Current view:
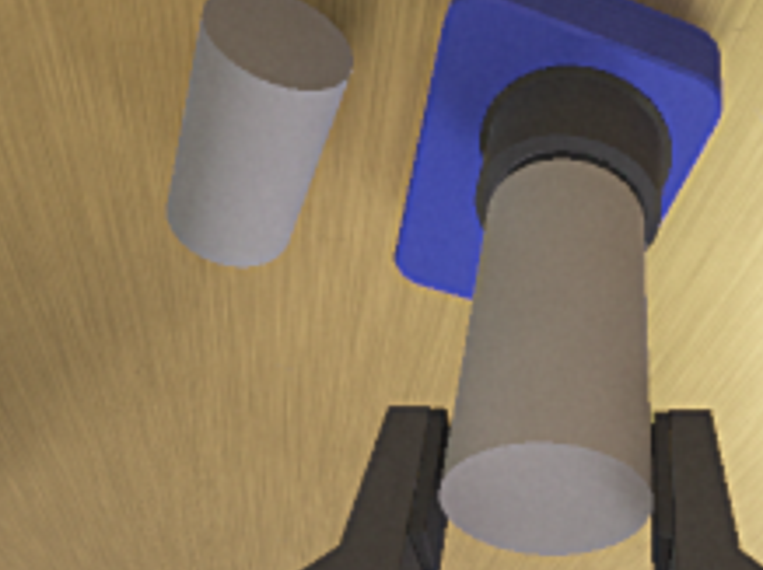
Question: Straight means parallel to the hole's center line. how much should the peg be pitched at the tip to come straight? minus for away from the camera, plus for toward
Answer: +4°
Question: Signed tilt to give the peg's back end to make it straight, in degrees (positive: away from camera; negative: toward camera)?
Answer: +4°
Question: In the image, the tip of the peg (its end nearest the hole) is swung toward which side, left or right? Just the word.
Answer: left
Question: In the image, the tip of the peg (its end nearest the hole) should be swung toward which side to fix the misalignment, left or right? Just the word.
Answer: right
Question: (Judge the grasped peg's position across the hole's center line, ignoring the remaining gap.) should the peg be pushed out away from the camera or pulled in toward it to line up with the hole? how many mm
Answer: pushed out away from the camera, 9.9 mm
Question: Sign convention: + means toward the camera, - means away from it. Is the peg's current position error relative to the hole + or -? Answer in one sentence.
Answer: The error is +.
